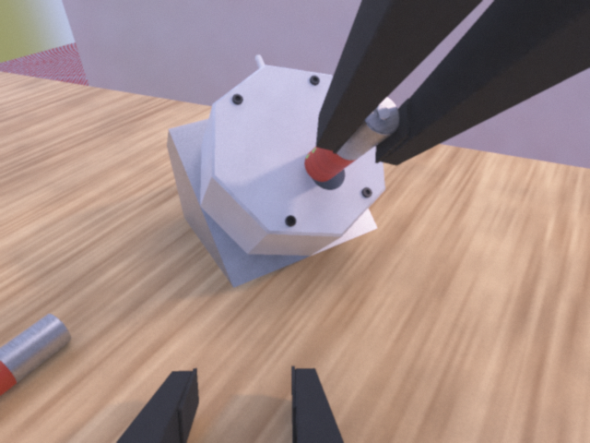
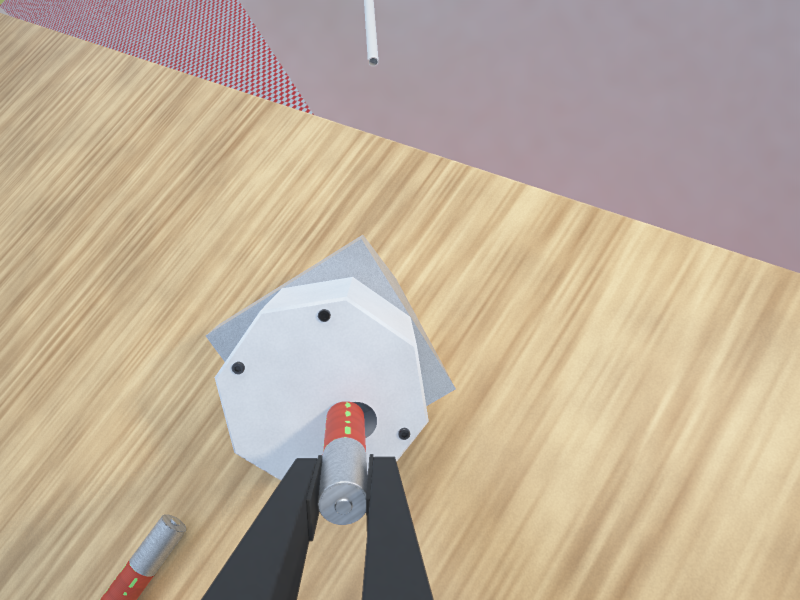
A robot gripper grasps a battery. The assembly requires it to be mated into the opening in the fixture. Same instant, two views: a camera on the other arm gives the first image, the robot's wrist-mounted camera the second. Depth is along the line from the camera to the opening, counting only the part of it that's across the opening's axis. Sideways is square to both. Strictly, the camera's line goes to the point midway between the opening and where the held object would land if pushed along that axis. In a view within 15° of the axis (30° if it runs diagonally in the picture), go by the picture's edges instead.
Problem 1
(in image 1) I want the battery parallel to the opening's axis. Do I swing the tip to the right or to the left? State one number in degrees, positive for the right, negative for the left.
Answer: 4
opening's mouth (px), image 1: (327, 172)
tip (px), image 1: (319, 165)
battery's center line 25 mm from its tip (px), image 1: (346, 143)
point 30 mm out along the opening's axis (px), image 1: (357, 142)
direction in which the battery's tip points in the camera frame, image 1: [-0.35, 0.22, 0.91]
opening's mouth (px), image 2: (356, 421)
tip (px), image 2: (345, 417)
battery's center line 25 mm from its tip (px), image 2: (344, 454)
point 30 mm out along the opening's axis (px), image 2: (351, 464)
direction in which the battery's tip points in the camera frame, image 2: [-0.10, -0.25, 0.96]
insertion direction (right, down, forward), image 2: [-0.04, -0.23, 0.97]
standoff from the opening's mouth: 0.6 mm
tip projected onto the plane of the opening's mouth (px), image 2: (345, 417)
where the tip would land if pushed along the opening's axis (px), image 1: (319, 166)
